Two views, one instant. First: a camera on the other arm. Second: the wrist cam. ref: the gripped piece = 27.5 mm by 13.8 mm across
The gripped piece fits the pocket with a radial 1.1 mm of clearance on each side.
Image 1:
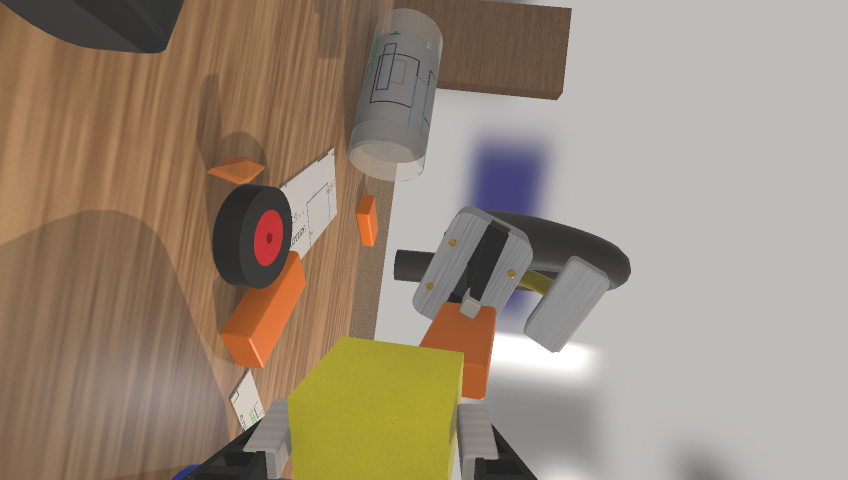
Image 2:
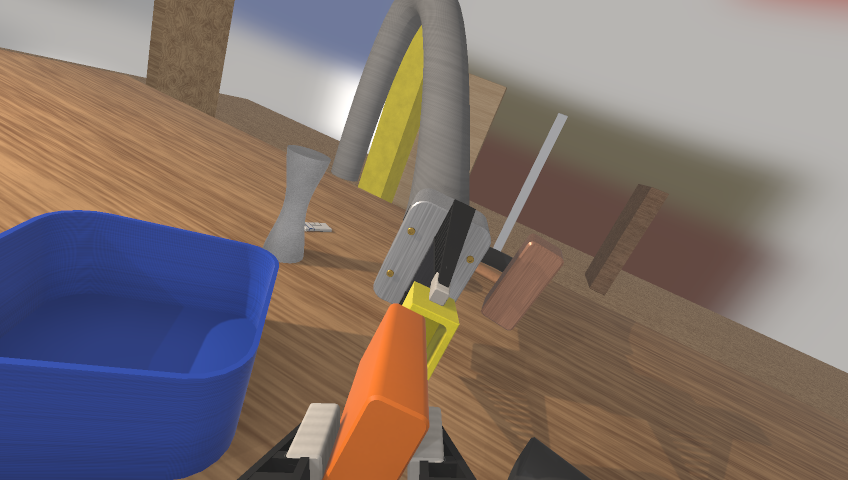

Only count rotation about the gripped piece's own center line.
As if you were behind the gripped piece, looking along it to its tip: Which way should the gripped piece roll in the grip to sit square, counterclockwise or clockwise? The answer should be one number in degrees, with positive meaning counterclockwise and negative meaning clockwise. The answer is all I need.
25.9
